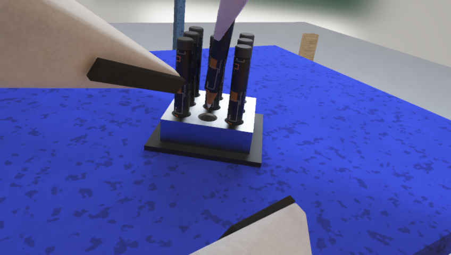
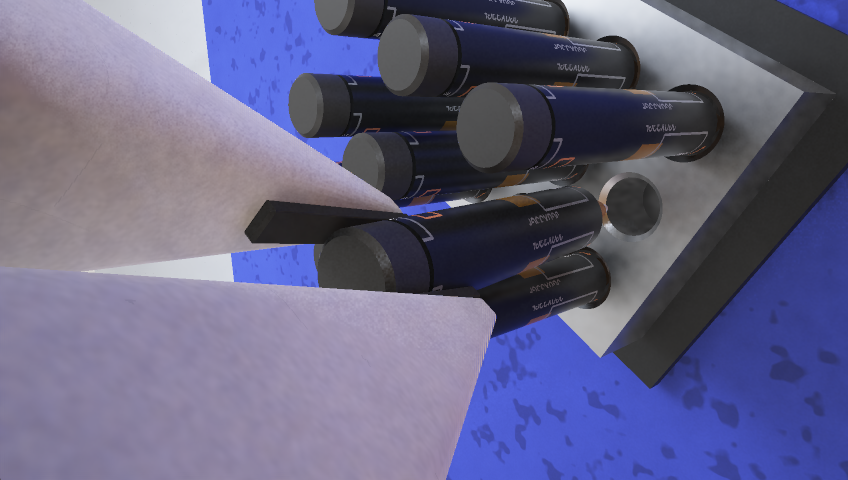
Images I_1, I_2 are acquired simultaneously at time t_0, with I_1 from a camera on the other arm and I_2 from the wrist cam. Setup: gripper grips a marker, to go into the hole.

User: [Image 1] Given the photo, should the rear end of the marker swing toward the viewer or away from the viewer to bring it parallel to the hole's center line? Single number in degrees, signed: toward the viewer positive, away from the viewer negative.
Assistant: -9
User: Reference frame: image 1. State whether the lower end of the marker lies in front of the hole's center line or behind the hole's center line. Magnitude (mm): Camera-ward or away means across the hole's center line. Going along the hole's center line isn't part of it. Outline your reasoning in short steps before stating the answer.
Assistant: Image 1: leading end at (208, 107), hole at (207, 117)
Image 2: leading end at (605, 207), hole at (629, 207)
Let g be the gap along the axis, d the offset away from image 1's camera, and s the offset to the right in image 1
s ≈ 0.0 mm
In image 1 it looks 9.1 mm out along the axis: 0.9 g + 0.43 d = 9.1
In image 2 it looks -1.0 mm across the axis (down is positive): -0.65 d - 0.76 s = -1.0
Solving: g = 9.4 mm, d = 1.5 mm
=> behind, 1.5 mm
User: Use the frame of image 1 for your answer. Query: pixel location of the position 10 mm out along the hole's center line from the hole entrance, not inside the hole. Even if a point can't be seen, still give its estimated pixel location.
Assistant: (208, 107)
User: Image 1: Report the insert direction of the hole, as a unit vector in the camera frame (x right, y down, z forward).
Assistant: [-0.10, 0.89, 0.45]
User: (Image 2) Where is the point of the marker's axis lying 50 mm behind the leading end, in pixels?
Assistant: (508, 236)
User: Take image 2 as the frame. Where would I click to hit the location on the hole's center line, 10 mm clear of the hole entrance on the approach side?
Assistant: (608, 211)
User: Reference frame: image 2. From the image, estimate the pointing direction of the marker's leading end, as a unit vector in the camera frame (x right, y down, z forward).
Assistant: [0.61, -0.15, 0.78]
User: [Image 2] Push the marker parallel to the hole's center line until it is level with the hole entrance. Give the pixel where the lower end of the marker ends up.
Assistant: (624, 204)
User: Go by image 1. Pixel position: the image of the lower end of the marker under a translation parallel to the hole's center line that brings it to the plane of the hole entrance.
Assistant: (207, 116)
